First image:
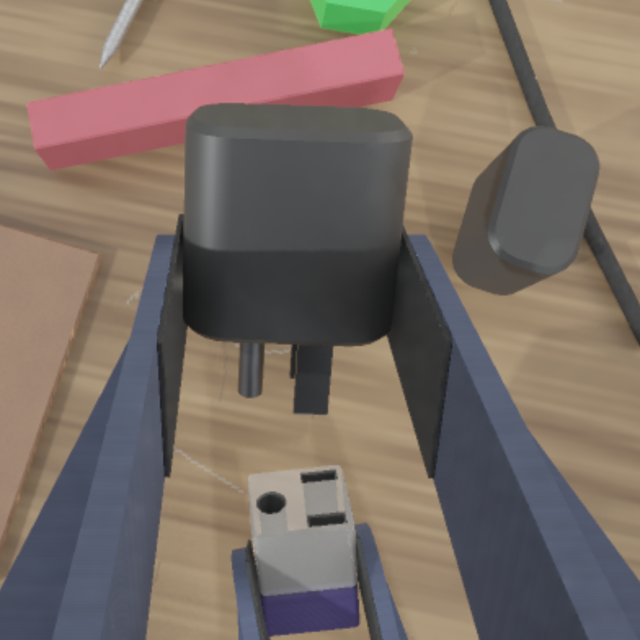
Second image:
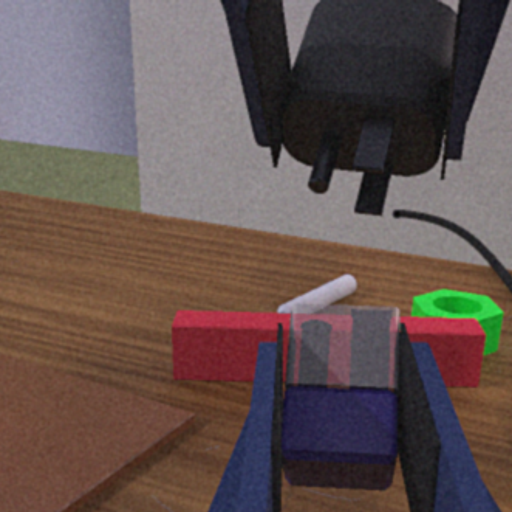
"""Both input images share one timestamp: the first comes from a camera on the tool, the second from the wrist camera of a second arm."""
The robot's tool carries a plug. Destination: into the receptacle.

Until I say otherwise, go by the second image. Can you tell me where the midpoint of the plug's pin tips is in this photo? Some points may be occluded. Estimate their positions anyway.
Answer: (344, 190)
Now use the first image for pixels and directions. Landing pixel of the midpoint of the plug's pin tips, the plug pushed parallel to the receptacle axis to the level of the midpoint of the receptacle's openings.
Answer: (293, 515)
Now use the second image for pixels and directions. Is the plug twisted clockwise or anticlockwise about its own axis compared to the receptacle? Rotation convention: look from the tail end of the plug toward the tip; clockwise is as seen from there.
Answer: clockwise
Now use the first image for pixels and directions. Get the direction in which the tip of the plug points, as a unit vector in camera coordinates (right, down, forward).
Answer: [-0.03, 0.93, 0.36]
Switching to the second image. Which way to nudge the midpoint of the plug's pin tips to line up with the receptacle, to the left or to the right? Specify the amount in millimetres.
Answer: 2 mm right
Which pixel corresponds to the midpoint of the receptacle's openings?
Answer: (345, 328)
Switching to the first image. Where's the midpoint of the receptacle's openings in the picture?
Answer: (298, 499)
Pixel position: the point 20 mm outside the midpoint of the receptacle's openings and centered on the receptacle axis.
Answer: (291, 425)
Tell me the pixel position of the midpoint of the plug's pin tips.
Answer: (280, 394)
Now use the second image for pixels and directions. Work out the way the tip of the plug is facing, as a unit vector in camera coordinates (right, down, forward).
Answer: [-0.22, 0.84, -0.50]
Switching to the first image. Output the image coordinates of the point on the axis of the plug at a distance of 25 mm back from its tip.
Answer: (288, 273)
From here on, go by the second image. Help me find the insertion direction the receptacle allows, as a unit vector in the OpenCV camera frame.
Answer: [-0.07, 0.90, -0.43]
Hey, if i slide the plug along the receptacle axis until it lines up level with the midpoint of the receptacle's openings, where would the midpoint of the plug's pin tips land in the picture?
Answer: (337, 317)
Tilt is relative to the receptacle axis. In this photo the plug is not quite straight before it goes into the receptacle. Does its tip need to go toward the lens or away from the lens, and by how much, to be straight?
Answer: Away from the lens, 5°
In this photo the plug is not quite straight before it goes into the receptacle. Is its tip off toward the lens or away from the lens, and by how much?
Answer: Toward the lens, 5°
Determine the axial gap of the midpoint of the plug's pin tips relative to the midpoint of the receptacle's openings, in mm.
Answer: 31
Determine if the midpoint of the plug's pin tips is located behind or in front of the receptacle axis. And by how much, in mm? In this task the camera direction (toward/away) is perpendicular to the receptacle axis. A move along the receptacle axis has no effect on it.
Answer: 4 mm in front
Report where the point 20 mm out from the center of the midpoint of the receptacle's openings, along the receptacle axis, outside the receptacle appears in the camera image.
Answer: (349, 246)
